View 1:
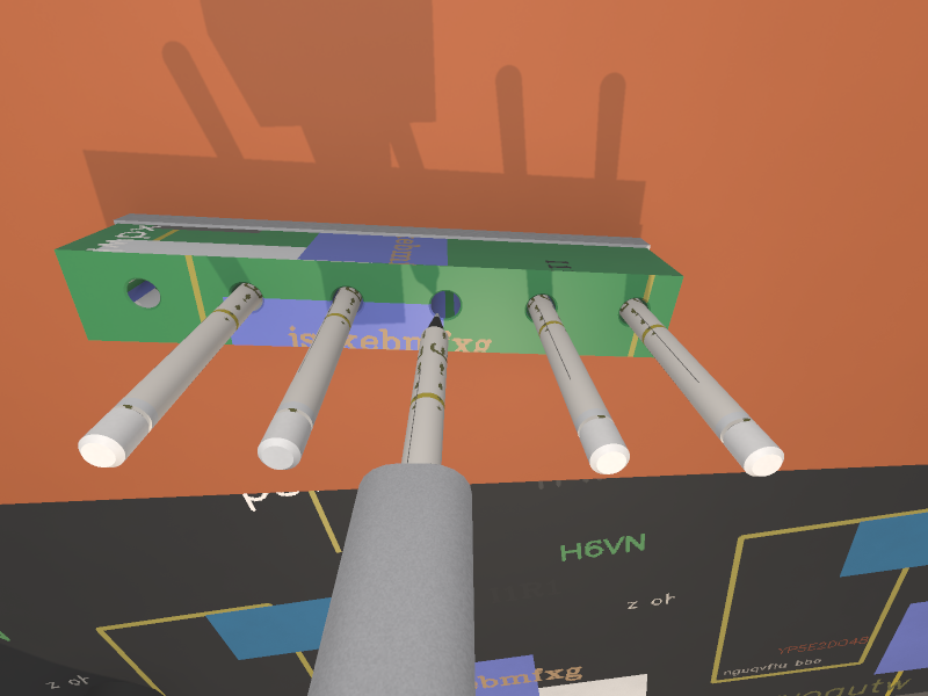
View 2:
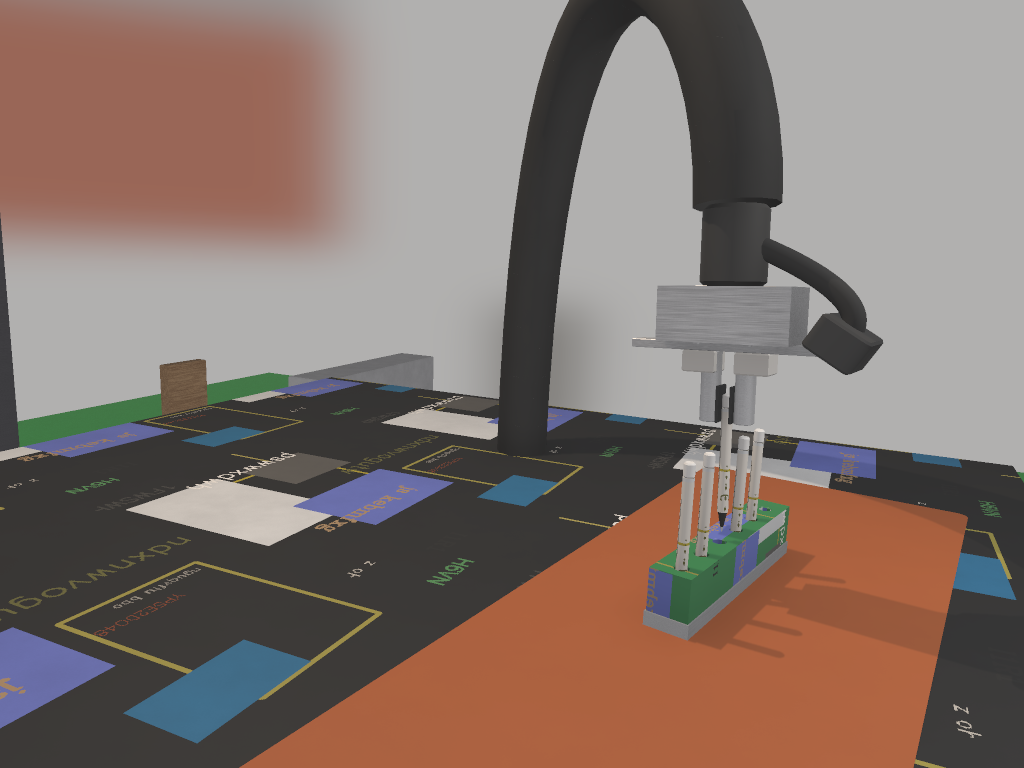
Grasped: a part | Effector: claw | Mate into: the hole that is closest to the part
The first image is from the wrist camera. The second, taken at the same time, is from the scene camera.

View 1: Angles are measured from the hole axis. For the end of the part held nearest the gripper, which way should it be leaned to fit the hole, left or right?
right

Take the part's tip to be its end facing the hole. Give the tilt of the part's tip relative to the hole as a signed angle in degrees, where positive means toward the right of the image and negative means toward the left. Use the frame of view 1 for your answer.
+2.3°

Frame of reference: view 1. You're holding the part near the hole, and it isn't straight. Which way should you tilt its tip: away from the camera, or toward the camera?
away

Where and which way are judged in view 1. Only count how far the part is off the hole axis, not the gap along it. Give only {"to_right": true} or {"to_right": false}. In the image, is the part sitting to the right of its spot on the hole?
{"to_right": false}
